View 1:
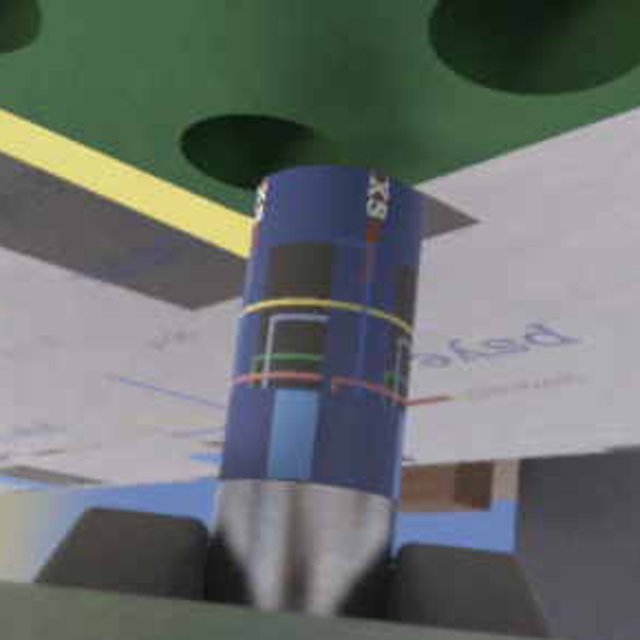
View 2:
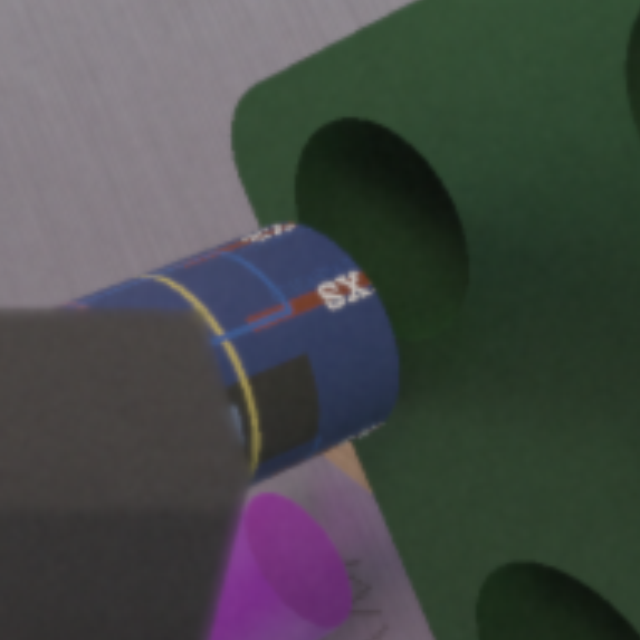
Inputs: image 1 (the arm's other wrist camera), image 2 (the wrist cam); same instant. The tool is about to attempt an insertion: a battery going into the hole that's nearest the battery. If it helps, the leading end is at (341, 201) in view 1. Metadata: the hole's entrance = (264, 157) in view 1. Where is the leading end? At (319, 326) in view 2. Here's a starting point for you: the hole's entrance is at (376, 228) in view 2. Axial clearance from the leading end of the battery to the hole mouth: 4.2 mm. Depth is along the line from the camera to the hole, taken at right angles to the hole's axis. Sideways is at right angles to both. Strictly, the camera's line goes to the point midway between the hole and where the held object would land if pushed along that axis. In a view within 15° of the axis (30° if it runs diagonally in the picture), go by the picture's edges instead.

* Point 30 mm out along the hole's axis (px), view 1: (228, 423)
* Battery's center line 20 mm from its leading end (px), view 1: (321, 378)
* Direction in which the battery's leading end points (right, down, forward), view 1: [0.11, -0.97, 0.24]
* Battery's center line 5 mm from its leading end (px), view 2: (272, 346)
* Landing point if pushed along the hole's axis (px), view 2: (356, 311)
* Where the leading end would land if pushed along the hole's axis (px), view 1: (345, 165)
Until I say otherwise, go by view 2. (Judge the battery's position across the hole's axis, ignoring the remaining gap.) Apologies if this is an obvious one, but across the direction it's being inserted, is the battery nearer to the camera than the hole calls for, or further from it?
further
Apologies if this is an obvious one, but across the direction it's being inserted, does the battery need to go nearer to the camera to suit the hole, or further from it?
nearer
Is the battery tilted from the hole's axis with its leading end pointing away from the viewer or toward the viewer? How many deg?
0°
